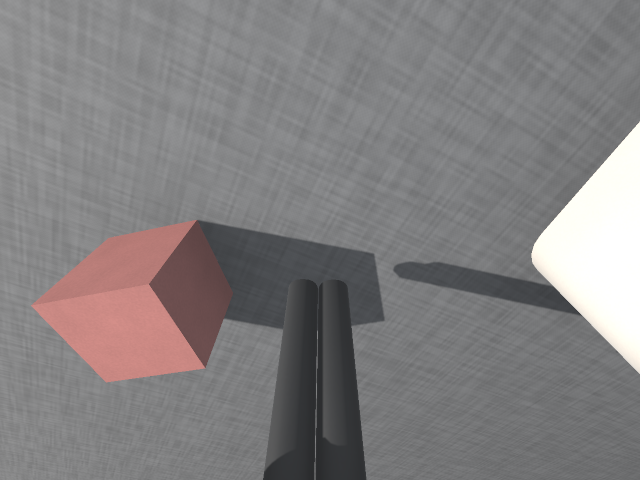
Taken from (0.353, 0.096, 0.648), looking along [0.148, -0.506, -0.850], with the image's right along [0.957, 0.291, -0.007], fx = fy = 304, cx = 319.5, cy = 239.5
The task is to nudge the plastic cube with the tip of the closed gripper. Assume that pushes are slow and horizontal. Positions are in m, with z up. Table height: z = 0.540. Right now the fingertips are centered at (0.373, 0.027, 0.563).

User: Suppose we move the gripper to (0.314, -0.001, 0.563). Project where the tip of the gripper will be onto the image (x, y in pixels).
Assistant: (149, 302)

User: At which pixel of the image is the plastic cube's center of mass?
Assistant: (153, 298)

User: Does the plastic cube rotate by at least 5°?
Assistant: No
